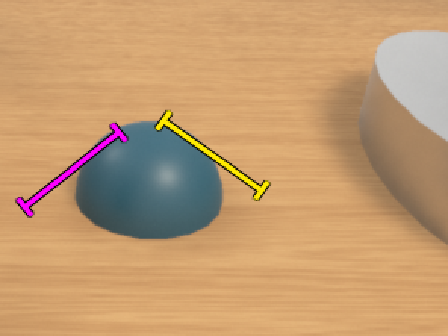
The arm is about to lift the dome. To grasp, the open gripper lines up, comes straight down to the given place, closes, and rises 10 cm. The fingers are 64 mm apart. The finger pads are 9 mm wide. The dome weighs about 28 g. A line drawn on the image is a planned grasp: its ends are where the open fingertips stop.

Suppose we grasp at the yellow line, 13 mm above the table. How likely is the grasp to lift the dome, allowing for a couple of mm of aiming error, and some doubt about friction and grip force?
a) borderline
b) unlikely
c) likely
b
